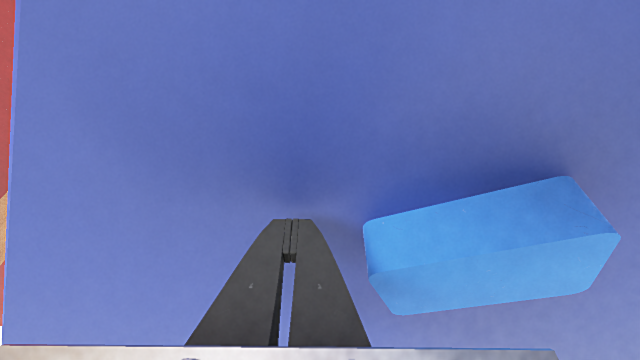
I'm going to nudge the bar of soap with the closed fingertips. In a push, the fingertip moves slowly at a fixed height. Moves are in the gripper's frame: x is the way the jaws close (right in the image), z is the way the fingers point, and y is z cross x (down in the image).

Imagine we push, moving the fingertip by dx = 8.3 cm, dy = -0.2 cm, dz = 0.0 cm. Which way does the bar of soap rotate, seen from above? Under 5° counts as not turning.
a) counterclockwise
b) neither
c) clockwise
c

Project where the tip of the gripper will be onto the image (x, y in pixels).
(514, 222)
